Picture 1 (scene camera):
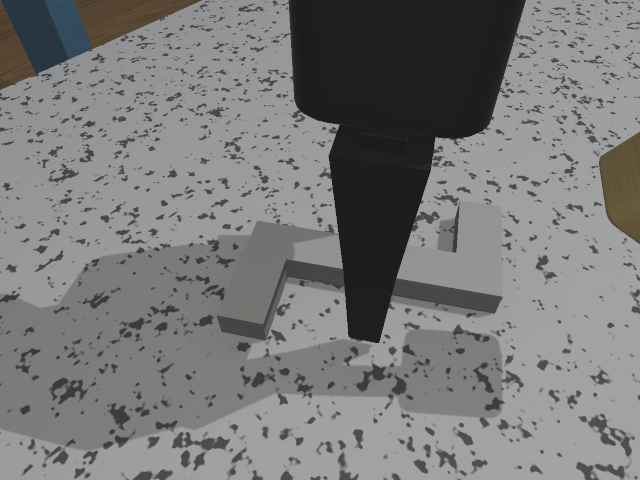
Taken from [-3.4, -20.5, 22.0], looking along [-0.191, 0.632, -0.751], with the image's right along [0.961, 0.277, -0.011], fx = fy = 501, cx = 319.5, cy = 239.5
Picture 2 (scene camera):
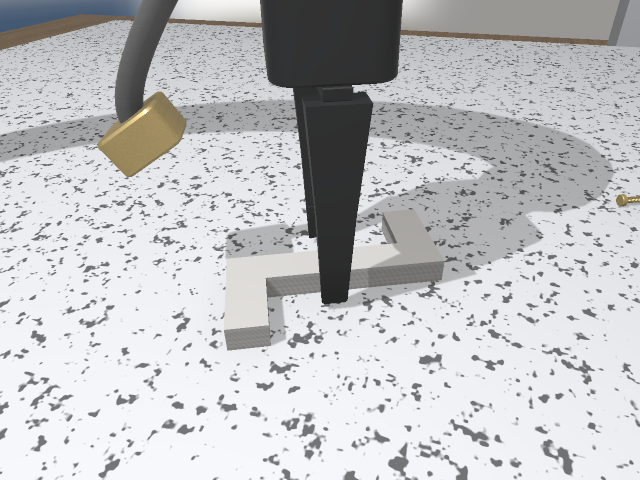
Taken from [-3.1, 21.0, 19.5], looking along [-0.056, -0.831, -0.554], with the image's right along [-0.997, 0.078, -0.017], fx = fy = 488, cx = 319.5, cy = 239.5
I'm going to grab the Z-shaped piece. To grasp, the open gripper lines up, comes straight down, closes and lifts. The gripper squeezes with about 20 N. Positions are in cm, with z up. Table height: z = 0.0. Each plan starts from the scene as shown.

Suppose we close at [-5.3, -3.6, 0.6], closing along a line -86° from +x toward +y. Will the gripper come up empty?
No

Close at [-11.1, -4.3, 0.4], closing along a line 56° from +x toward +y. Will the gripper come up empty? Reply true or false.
true

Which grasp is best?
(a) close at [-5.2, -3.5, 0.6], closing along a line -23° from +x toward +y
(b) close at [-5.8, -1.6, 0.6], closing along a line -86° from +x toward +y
(b)

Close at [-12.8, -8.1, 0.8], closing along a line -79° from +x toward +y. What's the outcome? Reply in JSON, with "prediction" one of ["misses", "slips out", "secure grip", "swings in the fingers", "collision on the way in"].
{"prediction": "slips out"}

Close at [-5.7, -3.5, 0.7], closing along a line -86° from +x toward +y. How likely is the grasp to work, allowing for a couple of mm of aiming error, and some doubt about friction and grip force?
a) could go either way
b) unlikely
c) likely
c

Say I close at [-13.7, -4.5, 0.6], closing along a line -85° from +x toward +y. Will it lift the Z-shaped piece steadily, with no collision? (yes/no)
no

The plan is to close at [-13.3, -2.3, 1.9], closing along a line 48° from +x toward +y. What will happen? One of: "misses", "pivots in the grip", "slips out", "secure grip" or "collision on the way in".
misses

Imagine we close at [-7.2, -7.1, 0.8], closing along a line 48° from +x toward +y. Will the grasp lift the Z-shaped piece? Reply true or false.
false

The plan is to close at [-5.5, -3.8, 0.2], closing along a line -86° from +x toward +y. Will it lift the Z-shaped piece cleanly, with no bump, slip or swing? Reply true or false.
true

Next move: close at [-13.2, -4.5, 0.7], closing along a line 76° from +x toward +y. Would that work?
No.

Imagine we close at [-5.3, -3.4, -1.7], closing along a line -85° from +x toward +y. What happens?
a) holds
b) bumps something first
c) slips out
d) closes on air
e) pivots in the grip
b
